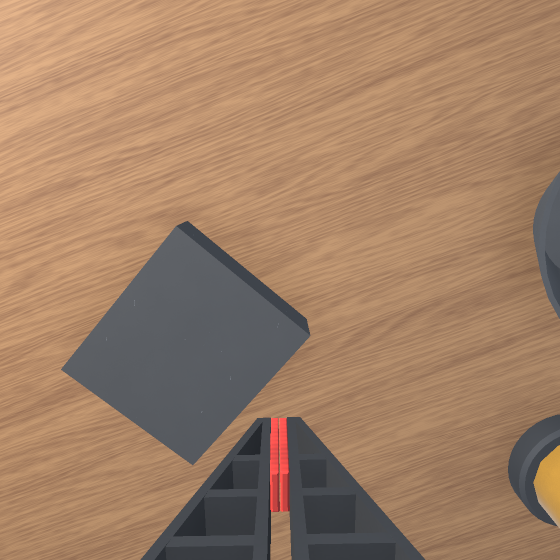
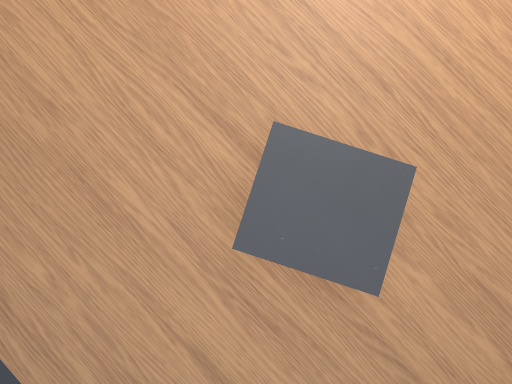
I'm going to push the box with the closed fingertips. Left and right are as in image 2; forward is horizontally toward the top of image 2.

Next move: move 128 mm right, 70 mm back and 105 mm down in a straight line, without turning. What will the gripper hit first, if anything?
Nothing
